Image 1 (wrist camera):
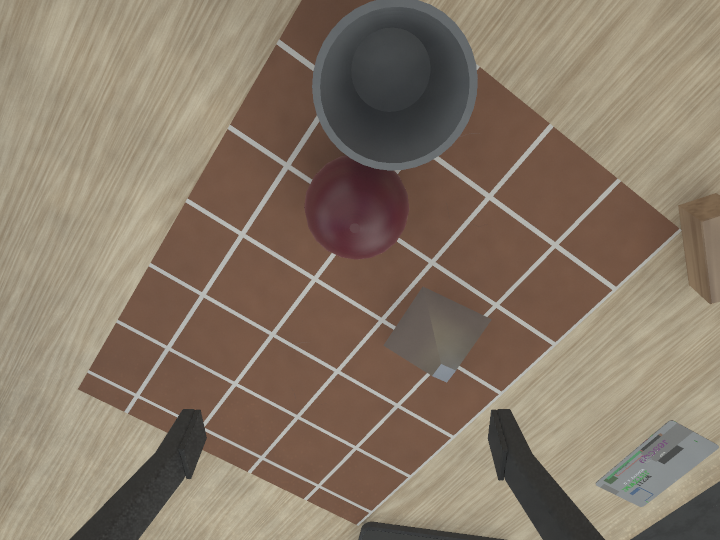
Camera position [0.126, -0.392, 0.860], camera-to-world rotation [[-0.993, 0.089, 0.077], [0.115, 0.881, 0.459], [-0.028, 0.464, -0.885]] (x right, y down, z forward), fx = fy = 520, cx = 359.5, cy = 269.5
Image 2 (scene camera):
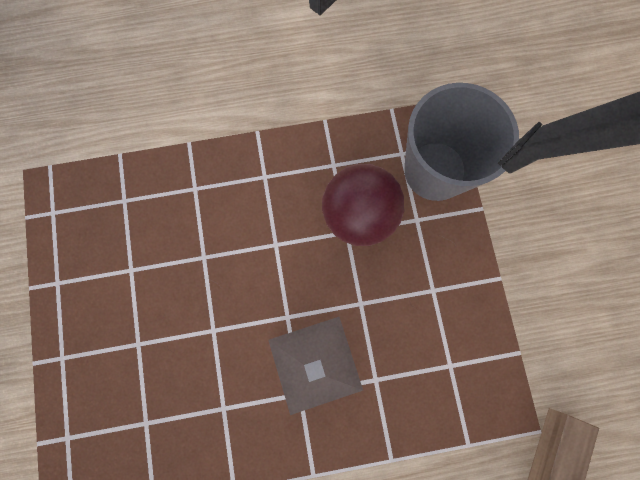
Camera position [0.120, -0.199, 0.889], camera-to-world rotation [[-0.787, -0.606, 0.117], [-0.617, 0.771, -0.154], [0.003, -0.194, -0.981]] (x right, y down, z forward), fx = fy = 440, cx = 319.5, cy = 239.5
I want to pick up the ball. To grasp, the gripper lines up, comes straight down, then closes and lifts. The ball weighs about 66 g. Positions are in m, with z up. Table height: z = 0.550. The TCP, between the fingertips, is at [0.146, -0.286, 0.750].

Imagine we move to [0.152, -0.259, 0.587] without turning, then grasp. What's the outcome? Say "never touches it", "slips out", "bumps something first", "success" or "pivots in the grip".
slips out
